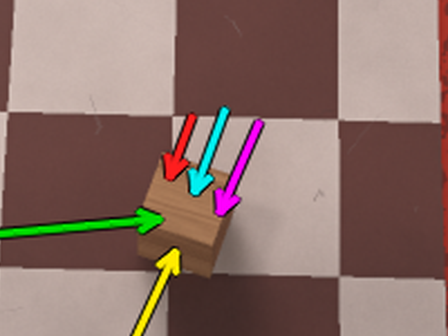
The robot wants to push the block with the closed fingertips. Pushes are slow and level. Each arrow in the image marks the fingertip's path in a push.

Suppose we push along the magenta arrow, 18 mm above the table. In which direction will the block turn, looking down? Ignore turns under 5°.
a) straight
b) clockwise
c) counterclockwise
b
